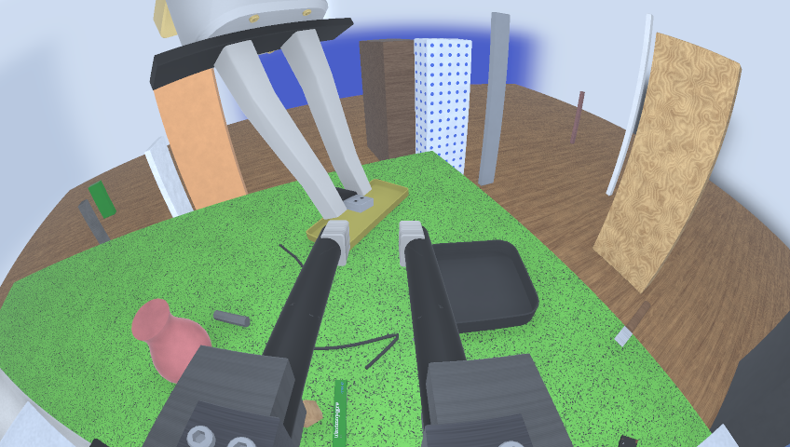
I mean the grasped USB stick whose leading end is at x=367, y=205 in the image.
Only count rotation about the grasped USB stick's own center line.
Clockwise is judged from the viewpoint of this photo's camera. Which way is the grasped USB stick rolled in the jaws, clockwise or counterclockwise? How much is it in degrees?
Clockwise, 11°
